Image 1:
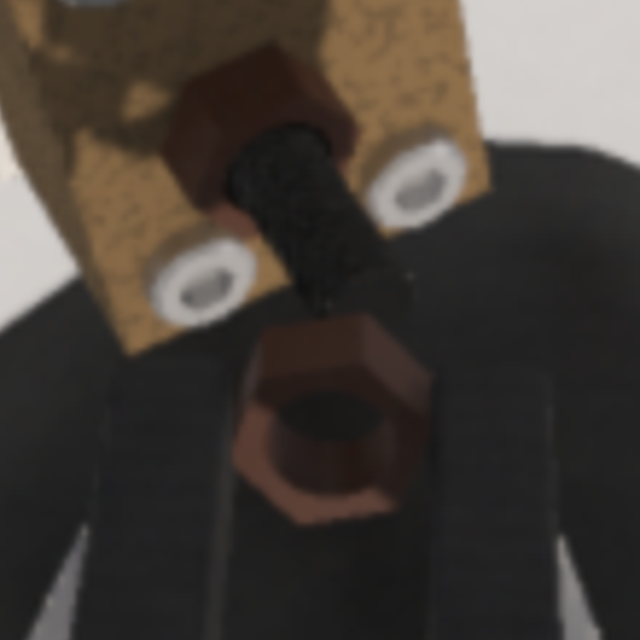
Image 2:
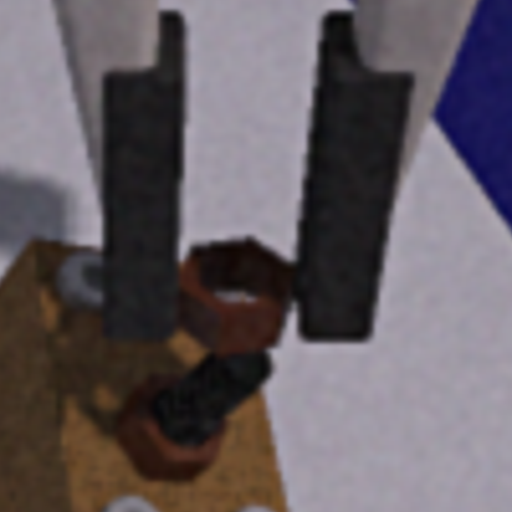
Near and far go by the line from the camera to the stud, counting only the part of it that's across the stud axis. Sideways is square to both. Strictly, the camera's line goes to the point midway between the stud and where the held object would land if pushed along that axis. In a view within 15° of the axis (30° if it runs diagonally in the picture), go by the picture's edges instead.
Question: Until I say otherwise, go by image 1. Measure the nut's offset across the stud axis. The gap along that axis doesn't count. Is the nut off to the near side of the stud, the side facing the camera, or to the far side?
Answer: near
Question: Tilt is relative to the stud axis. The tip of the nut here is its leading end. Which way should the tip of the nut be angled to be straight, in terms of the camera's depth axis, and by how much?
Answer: Toward the camera, 25°
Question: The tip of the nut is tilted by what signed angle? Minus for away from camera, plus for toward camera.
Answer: -25°
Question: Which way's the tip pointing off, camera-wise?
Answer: Away from the camera.
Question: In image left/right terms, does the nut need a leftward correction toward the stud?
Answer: No
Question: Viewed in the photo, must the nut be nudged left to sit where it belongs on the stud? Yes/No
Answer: No
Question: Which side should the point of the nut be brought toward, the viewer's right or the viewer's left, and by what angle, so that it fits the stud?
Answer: The viewer's left, 18°
